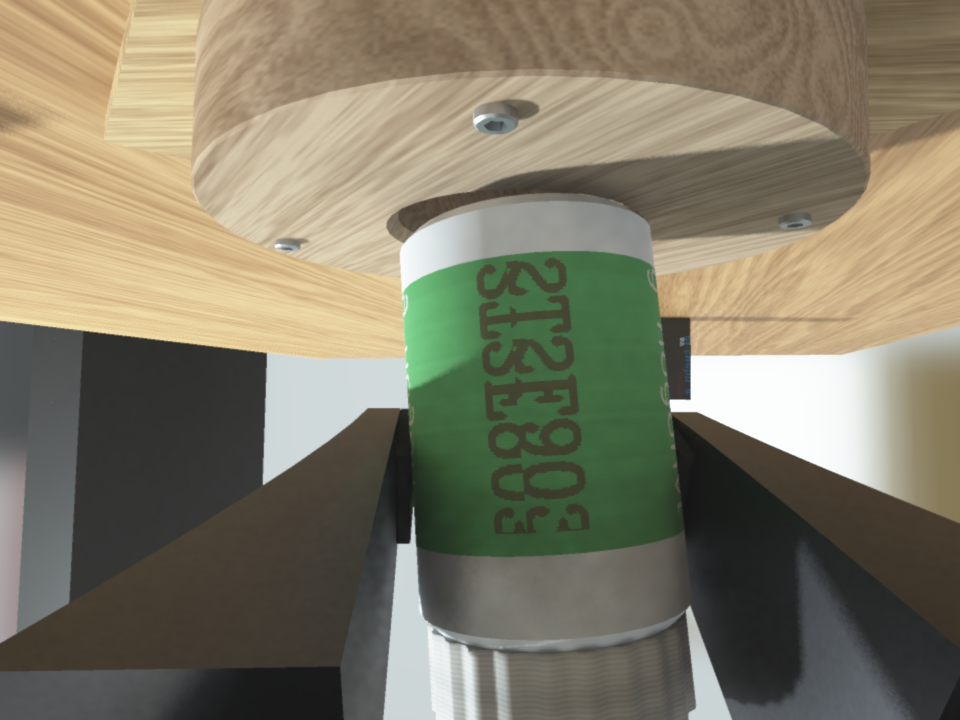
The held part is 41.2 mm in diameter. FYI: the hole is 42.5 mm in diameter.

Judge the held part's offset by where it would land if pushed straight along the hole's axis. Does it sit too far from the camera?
No.
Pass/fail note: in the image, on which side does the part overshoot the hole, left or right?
Right
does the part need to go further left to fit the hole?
yes
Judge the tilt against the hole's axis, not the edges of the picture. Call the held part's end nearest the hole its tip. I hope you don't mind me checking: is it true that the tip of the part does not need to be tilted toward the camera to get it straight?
No
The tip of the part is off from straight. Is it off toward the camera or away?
away
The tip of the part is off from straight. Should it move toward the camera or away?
toward
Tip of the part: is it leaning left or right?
Left.
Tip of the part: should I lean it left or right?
Right.
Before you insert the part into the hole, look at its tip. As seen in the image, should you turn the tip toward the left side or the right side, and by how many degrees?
The right side, 5.0 degrees
